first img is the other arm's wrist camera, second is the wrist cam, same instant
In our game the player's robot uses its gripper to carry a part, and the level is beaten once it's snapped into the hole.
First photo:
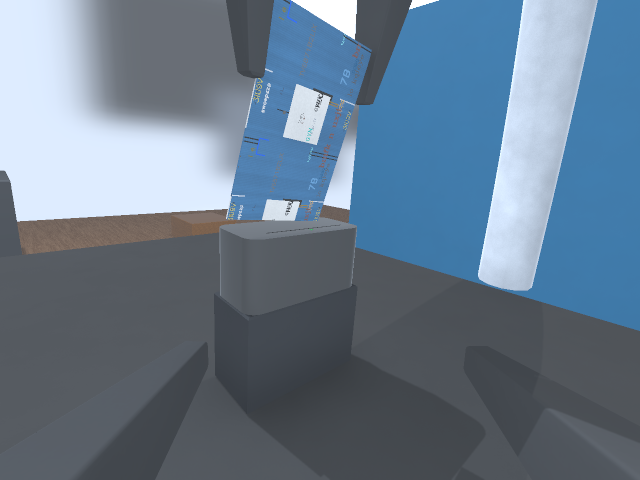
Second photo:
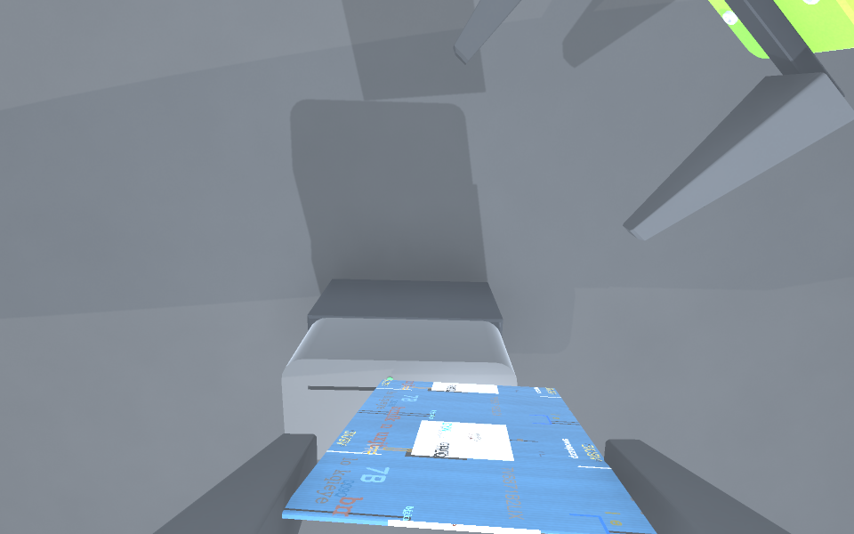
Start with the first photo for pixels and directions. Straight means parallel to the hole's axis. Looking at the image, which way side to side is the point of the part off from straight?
Left
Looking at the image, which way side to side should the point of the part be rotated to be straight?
Right
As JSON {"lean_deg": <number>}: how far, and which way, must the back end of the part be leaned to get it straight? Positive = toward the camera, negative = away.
{"lean_deg": -8}
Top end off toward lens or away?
toward
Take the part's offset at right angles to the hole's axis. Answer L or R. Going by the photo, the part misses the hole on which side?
L
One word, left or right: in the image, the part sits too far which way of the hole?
left
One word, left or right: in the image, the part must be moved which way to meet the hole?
right
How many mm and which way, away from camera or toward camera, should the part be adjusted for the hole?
20.0 mm away from the camera.
